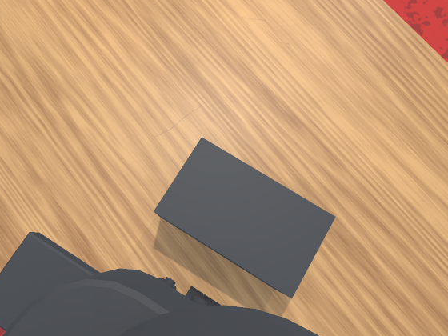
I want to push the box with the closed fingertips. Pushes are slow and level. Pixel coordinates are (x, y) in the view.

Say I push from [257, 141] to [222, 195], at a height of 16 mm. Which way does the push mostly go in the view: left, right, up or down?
down

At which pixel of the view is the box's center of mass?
[239, 217]

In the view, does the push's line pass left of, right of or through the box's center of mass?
Left of it

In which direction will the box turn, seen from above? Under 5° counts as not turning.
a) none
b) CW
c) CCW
c
